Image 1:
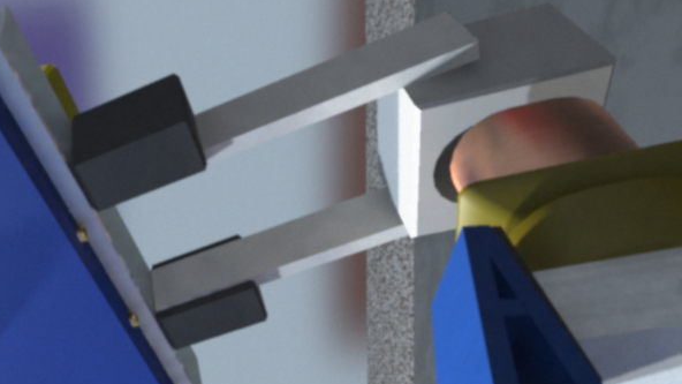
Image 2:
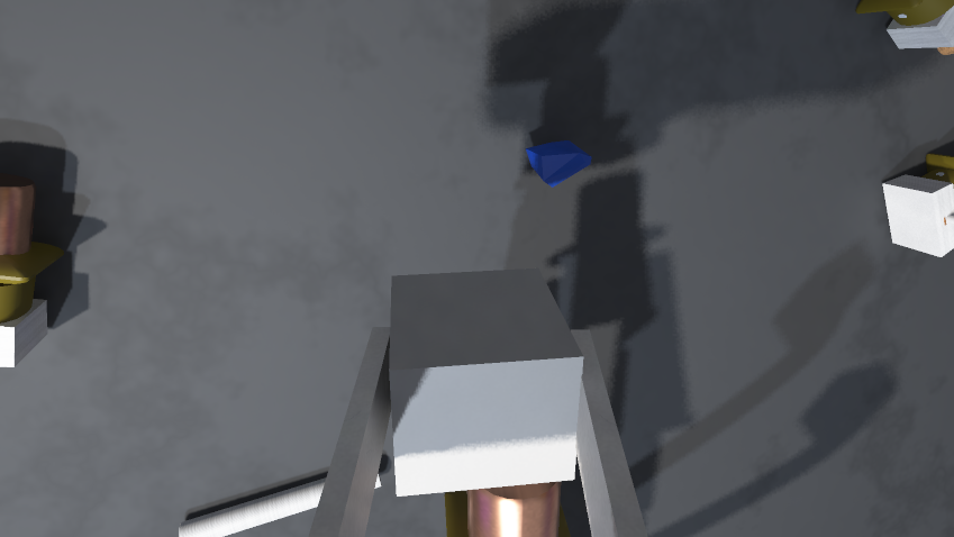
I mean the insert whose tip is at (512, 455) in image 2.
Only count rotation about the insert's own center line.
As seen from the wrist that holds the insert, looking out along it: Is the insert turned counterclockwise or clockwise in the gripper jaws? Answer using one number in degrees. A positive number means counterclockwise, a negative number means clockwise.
15
